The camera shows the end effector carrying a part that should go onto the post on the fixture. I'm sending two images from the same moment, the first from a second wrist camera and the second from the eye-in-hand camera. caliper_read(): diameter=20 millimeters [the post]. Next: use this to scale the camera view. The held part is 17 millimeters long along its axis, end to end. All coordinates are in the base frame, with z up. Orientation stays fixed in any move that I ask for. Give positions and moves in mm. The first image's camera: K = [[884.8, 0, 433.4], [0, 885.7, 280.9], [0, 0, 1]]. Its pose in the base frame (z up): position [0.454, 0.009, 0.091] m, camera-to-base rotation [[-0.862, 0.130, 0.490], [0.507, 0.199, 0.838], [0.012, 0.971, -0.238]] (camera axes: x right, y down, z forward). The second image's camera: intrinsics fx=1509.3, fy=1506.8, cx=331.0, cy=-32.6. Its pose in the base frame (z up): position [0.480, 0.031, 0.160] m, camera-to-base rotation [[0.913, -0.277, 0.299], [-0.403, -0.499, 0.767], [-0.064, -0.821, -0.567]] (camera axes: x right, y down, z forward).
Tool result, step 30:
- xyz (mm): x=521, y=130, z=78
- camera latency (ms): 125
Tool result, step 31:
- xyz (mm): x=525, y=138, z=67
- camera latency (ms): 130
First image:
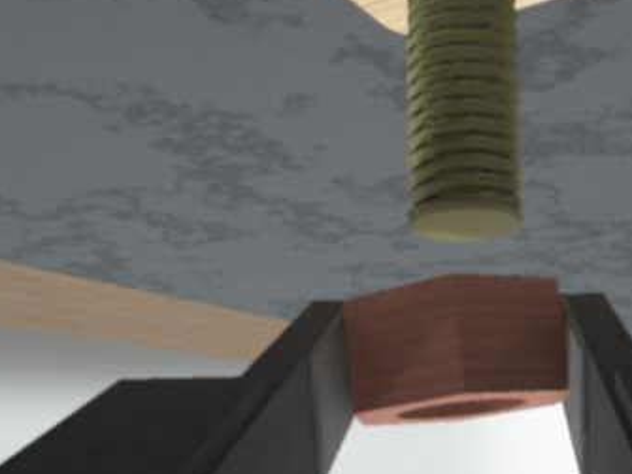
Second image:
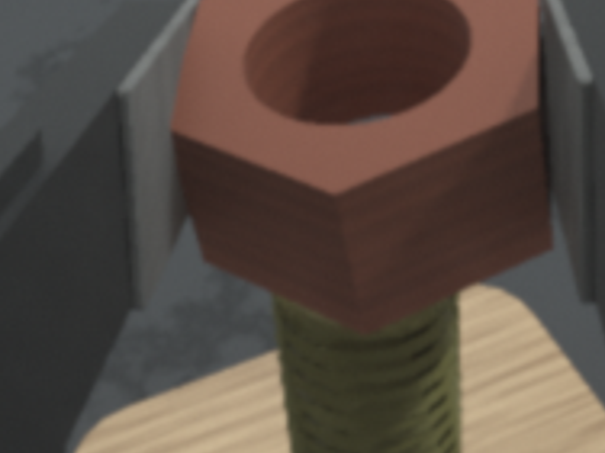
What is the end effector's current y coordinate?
138 mm

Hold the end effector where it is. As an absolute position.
x=525, y=138, z=67

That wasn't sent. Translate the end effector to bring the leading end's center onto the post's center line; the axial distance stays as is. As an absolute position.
x=524, y=143, z=67

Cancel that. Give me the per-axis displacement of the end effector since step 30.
x=4, y=8, z=-11
